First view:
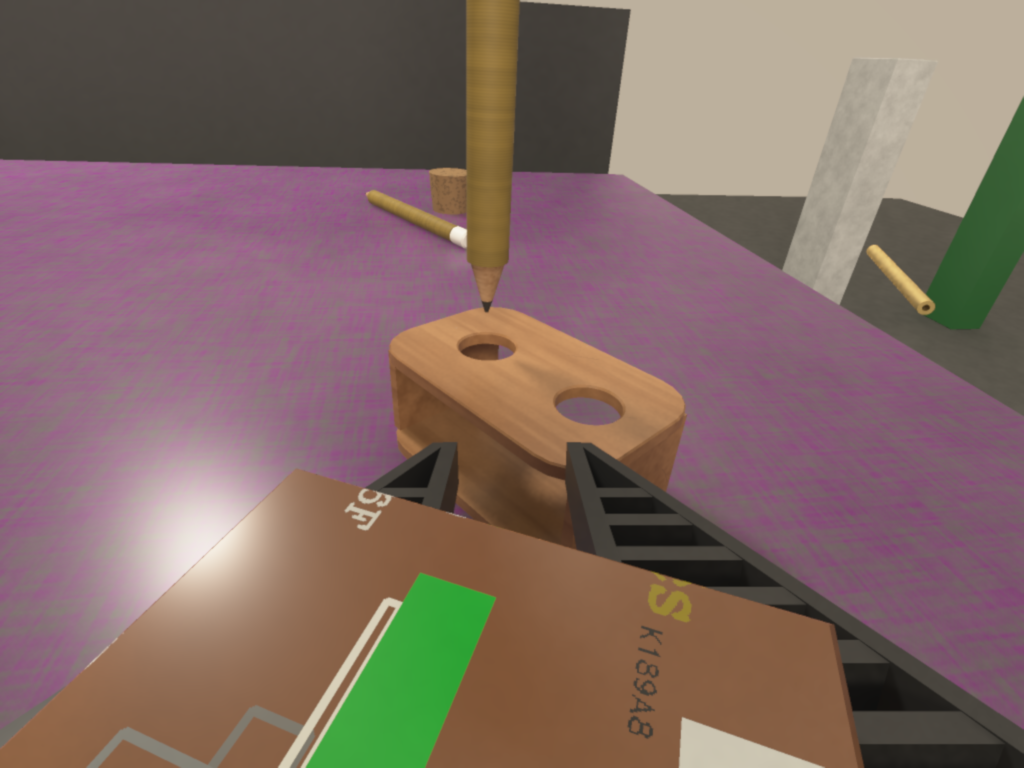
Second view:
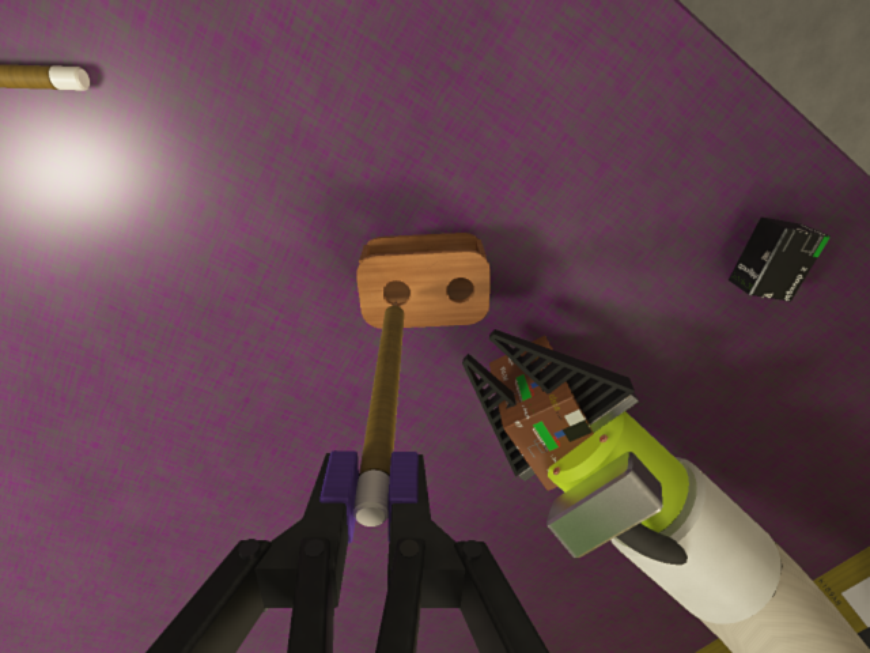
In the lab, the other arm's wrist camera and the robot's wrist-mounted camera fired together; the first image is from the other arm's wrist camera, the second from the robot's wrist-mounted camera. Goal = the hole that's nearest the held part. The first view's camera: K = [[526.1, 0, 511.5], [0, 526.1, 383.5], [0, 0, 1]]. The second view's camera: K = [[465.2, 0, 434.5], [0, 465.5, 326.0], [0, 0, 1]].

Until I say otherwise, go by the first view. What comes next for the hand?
It's lined up and straight, so guide it straight in.
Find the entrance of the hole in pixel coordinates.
(487, 345)
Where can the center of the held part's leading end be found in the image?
(486, 311)
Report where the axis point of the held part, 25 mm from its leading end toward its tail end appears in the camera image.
(488, 211)
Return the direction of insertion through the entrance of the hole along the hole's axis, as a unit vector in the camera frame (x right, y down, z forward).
[-0.05, 0.85, 0.53]
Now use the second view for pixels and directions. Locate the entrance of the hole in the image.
(396, 293)
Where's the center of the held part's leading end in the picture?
(395, 302)
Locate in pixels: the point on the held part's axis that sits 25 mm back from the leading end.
(393, 325)
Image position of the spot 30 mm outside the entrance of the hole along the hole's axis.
(394, 319)
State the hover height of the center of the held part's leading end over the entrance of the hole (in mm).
9.9
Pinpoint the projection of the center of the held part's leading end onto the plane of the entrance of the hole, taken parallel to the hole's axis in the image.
(396, 294)
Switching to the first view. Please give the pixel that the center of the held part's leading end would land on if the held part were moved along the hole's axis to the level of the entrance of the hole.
(485, 346)
